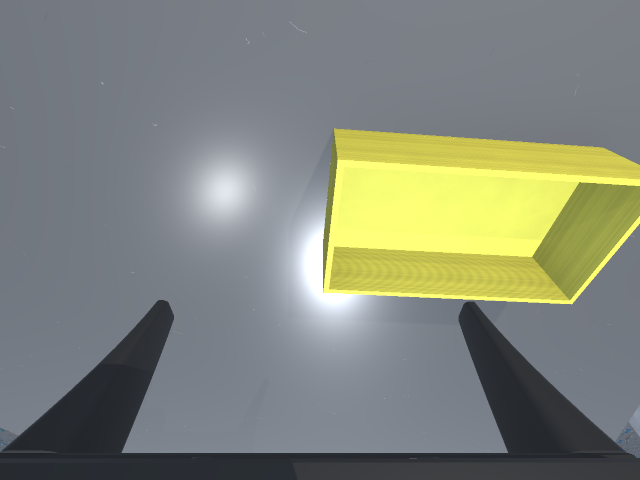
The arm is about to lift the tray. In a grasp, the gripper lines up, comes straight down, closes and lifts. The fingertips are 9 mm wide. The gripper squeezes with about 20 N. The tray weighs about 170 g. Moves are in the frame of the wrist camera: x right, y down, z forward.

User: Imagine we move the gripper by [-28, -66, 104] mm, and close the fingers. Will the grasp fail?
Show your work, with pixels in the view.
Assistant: Open fingertips: [205, 171] and [345, 173]
Their height above the table: 31 mm
Way in: clear.
The fingers overlap it by 25 mm from their tips.
Width at the pads: 4 mm
Once gripped, the pads press on it head-on.
Weight: about 170 g
Center of mass: [456, 216], 103 mm horizontally from the middle of where it's gripped
The pads can hold that.
Answer: No

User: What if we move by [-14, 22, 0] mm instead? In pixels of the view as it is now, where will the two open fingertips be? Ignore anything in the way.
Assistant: [127, 379] and [417, 379]

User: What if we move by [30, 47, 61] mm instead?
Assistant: [287, 373] and [464, 373]
